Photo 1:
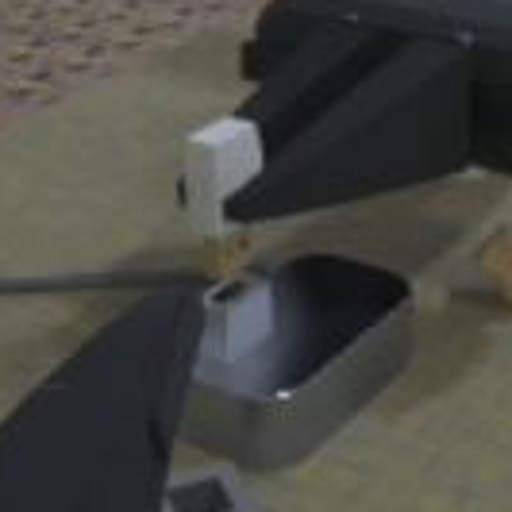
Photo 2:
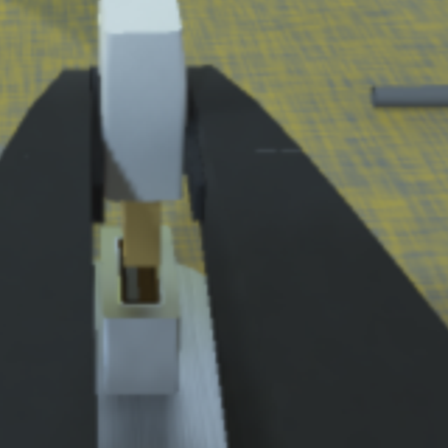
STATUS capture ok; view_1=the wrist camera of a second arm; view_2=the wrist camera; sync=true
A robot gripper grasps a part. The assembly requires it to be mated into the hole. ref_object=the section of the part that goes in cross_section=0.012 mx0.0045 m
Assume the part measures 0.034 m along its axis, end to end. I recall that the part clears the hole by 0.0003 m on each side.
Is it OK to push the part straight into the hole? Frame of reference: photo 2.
Yes. It's lined up and straight, so slide it straight in.
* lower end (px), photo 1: x=229, y=268
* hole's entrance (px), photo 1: x=232, y=290
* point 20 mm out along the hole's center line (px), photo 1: x=227, y=213
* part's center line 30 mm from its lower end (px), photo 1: x=222, y=148
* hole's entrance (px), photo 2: x=138, y=269
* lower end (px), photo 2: x=140, y=235
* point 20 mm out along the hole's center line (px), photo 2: x=138, y=146
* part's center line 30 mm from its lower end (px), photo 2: x=140, y=32
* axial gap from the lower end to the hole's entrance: 5.9 mm
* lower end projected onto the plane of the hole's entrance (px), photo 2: x=140, y=269
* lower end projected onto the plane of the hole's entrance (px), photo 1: x=231, y=290
